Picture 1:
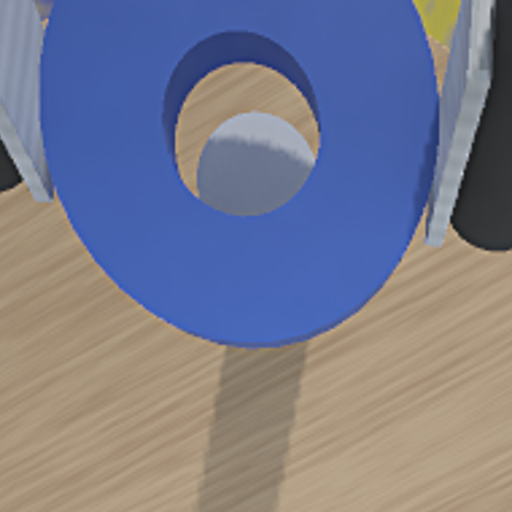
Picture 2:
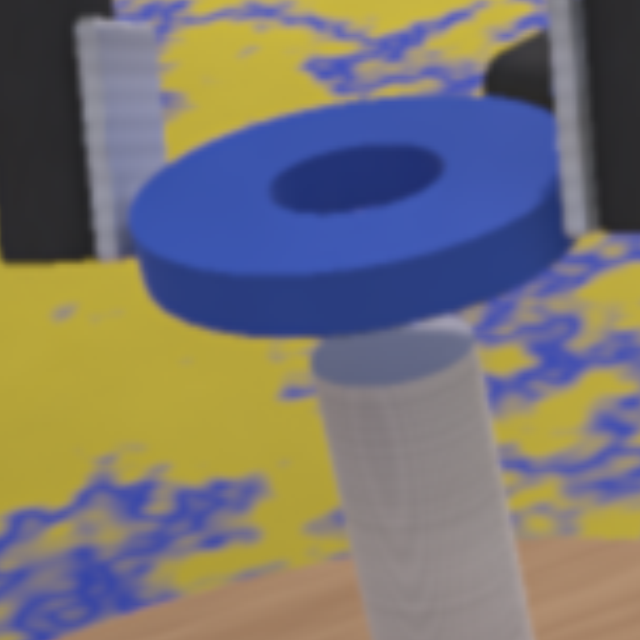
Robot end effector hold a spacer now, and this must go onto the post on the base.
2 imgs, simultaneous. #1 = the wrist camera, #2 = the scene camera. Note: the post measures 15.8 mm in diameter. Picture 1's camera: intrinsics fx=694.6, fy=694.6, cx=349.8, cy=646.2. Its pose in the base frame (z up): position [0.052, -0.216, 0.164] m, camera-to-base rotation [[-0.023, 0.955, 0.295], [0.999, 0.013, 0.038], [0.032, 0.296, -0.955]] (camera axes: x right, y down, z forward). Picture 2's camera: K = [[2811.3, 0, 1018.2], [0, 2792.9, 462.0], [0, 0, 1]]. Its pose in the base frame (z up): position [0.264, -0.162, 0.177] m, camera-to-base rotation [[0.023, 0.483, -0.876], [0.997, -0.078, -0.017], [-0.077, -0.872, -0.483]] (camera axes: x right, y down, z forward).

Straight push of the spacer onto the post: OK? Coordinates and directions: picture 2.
Yes. It's lined up and straight, so push it straight on.
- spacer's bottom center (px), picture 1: (248,150)
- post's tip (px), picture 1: (258,184)
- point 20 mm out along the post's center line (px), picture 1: (239,117)
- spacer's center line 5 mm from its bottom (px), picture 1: (243,132)
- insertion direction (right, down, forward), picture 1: [-0.03, -0.30, 0.95]
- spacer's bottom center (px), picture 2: (369,241)
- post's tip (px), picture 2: (392,349)
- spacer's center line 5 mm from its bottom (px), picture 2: (359,192)
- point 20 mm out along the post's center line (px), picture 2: (352,157)
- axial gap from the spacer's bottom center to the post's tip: 11.5 mm
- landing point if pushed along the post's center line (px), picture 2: (392,349)
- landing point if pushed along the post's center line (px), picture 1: (257,184)
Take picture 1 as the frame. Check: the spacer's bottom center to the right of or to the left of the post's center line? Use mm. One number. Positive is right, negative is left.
-0.1
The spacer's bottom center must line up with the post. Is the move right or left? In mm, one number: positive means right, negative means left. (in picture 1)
0.1
